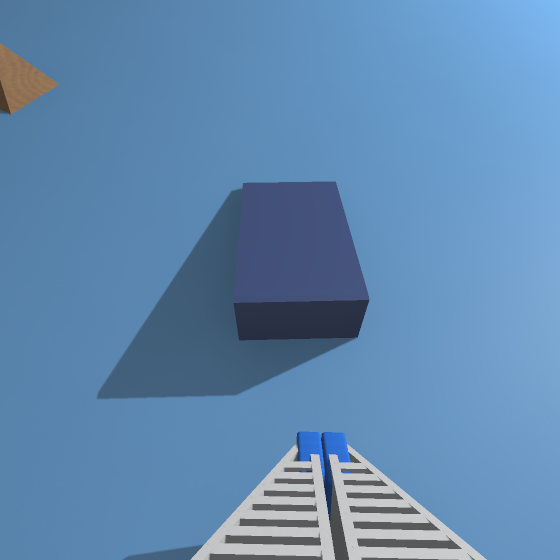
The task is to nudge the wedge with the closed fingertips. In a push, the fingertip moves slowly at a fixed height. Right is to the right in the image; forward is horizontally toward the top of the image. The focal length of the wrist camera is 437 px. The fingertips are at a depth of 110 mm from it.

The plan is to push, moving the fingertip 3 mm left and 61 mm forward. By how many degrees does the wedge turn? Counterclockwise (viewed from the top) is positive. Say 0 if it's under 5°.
0
